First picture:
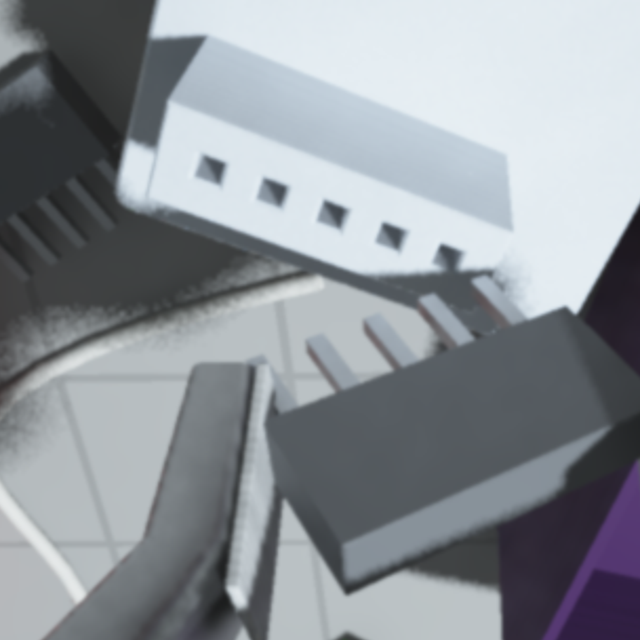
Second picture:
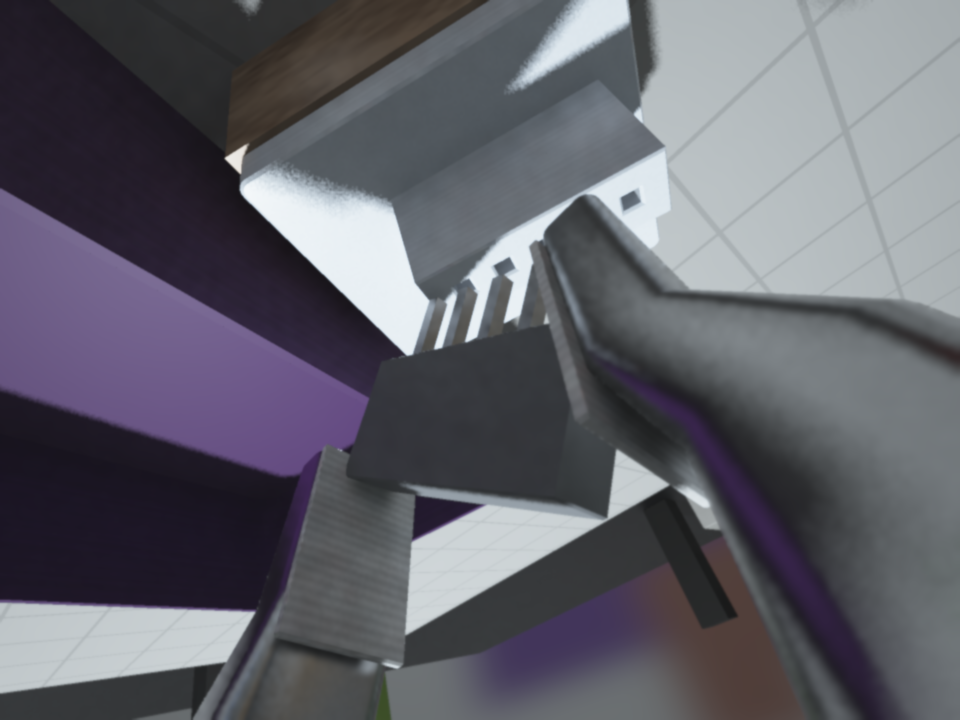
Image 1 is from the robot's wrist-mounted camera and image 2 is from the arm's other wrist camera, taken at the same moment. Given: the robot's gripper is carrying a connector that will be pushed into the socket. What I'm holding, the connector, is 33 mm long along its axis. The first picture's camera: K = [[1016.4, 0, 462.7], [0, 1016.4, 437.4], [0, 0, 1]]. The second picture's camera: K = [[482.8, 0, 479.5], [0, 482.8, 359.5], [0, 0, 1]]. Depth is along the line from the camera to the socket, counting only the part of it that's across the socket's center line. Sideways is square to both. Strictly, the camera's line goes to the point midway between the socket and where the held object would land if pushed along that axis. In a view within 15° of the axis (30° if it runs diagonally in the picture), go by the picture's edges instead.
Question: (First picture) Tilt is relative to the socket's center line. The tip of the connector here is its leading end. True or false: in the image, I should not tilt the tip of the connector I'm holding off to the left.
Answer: True
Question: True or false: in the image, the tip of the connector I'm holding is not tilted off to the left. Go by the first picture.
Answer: False
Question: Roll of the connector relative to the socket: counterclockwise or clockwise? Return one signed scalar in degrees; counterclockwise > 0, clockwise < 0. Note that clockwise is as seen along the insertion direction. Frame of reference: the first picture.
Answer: 23
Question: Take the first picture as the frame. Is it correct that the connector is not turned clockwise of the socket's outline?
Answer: Yes
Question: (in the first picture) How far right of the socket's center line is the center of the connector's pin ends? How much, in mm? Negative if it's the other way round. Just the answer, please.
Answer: 7.4
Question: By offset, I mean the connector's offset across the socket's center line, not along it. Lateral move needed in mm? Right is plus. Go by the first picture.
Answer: -7.4 mm
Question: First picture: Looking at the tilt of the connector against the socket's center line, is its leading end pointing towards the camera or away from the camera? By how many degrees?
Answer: towards, 3 degrees
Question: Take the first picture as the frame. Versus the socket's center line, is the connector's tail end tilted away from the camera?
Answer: yes
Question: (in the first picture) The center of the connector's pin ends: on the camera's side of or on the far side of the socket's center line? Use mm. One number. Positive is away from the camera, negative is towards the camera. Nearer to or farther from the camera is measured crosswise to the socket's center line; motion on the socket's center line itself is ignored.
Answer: 8.7
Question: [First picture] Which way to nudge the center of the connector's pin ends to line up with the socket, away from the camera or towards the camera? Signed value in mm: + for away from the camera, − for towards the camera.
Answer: -8.7
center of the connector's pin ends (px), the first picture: (371, 322)
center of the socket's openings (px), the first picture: (331, 216)
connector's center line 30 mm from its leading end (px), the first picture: (499, 480)
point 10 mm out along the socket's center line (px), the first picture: (322, 254)
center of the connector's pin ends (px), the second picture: (503, 280)
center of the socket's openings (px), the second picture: (546, 246)
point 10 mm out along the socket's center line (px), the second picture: (568, 285)
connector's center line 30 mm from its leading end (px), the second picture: (454, 473)
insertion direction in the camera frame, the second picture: [-0.27, -0.76, 0.59]
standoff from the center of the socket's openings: 9.3 mm
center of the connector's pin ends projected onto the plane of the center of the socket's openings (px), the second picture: (486, 242)
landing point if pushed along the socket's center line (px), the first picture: (376, 285)
